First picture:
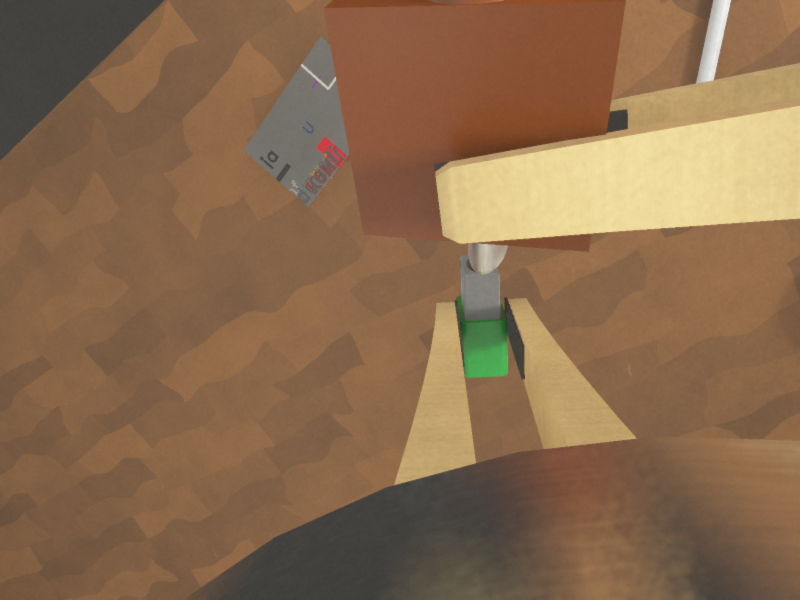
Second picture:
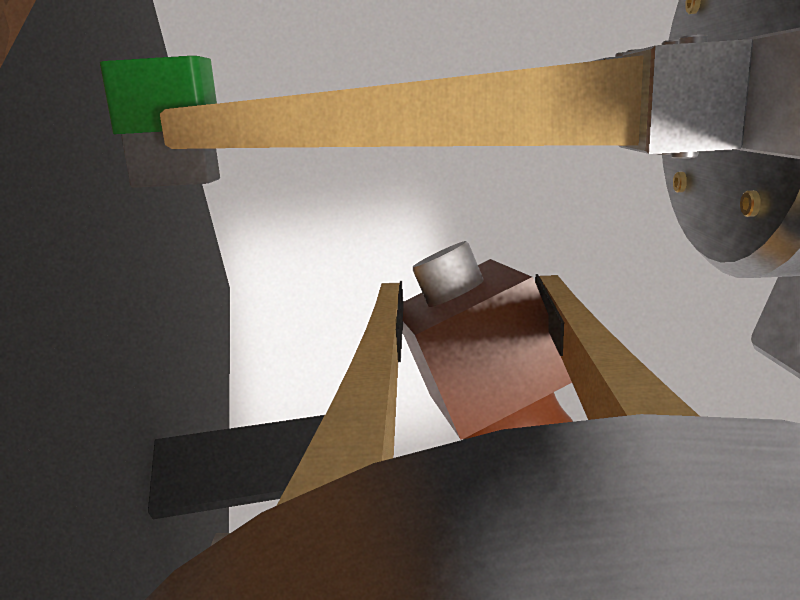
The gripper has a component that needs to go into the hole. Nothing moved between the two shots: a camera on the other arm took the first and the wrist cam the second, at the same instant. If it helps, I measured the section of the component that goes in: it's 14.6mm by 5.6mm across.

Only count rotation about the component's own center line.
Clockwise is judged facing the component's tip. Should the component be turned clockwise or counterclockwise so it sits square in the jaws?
Clockwise

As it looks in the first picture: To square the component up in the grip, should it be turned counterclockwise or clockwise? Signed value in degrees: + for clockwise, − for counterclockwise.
-14.3

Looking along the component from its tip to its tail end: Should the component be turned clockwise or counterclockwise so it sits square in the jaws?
Clockwise
